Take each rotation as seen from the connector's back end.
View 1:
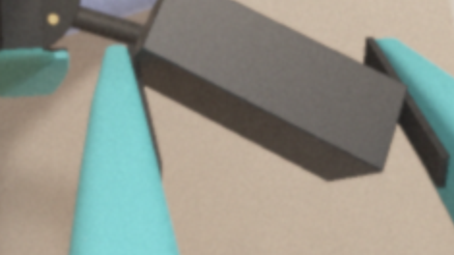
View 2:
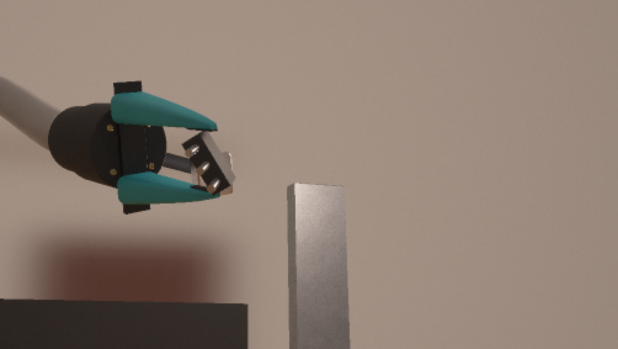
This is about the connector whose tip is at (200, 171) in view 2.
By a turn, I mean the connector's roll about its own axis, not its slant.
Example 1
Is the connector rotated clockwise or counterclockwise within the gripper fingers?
clockwise
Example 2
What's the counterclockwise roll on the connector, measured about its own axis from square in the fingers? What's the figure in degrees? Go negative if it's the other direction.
-29
